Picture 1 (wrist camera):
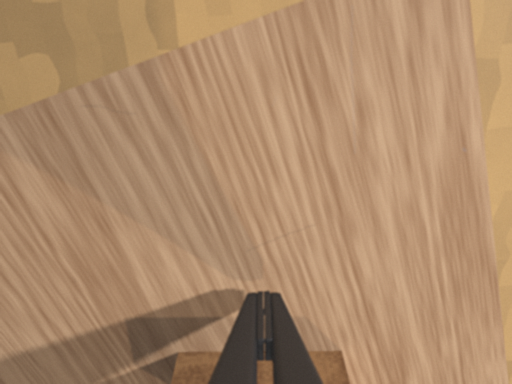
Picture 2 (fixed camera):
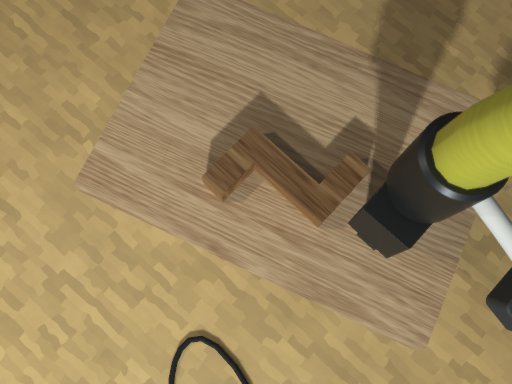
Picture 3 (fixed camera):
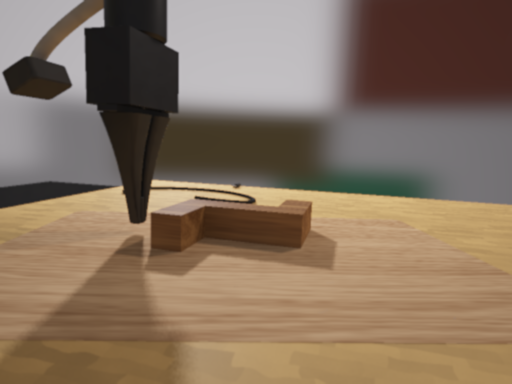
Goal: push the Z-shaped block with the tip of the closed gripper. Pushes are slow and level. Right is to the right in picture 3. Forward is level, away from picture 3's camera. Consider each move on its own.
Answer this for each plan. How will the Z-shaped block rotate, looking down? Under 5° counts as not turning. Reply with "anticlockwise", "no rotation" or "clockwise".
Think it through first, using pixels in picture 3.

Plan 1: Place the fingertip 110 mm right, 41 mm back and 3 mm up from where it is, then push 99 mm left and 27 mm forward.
Center of mass: (241, 221)
Path: (249, 234) to (144, 223)
Looking along the push, its line passes 33 mm left of the center of mass.
Pushing on the left turns it clockwise.
Answer: clockwise

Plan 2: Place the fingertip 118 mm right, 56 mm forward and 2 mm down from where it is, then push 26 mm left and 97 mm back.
Center of mass: (241, 221)
Path: (257, 217) to (228, 240)
The line of the push goes through the center of mass.
That leaves almost no lever to turn it.
Answer: no rotation

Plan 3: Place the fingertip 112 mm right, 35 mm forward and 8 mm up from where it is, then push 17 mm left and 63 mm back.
Center of mass: (241, 221)
Path: (252, 212) to (232, 225)
The line of the push goes through the center of mass.
That leaves almost no lever to turn it.
Answer: no rotation

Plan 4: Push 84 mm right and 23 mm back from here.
Center of mass: (241, 221)
Path: (138, 222) to (221, 231)
Looking along the push, its line passes 22 mm right of the center of mass.
Pushing on the right turns it counterclockwise.
Answer: anticlockwise

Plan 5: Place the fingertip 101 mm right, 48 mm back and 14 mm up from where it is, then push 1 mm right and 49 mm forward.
Center of mass: (241, 221)
Path: (238, 224) to (242, 212)
The line of the push goes through the center of mass.
That leaves almost no lever to turn it.
Answer: no rotation

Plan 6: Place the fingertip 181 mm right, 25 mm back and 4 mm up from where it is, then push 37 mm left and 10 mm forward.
Center of mass: (241, 221)
Path: (327, 232) to (285, 228)
Looking along the push, its line passes 1 mm right of the center of mass.
That leaves almost no lever to turn it.
Answer: no rotation
